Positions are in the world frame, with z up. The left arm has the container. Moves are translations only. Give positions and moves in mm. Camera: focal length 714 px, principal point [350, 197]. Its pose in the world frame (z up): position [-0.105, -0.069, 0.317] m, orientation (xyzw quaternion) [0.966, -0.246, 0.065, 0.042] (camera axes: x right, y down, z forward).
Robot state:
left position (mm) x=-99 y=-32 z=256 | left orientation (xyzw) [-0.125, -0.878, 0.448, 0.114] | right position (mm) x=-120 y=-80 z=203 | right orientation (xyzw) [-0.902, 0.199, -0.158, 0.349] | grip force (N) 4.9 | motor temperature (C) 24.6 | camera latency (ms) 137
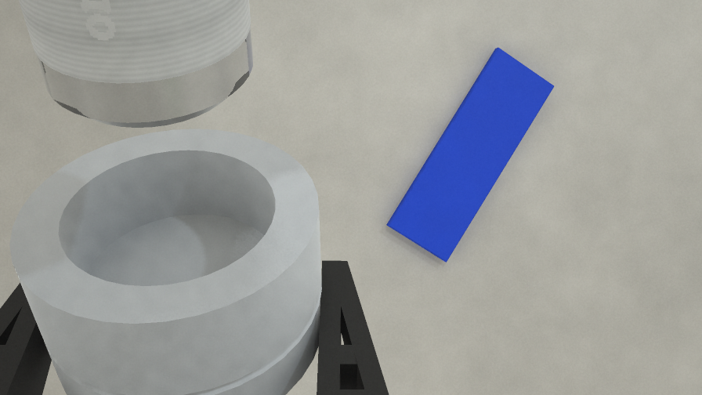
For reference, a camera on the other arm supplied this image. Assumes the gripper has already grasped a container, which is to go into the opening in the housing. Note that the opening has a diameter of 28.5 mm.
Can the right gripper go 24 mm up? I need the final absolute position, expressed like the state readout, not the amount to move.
x=-120 y=-80 z=227
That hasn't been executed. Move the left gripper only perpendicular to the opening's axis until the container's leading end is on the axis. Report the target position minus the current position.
x=-1 y=3 z=-4
